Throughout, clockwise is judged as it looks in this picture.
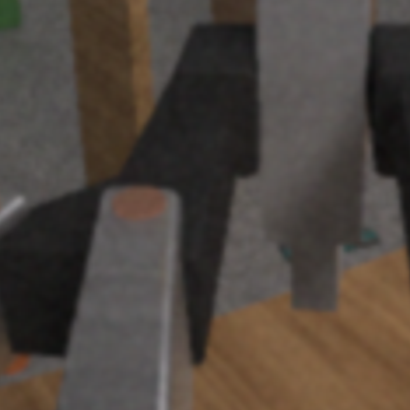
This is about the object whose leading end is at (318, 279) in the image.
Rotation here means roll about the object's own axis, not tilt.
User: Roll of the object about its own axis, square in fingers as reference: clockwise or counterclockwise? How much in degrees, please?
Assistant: Clockwise, 5°
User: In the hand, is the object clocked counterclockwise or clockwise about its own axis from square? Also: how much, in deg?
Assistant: Clockwise, 5°
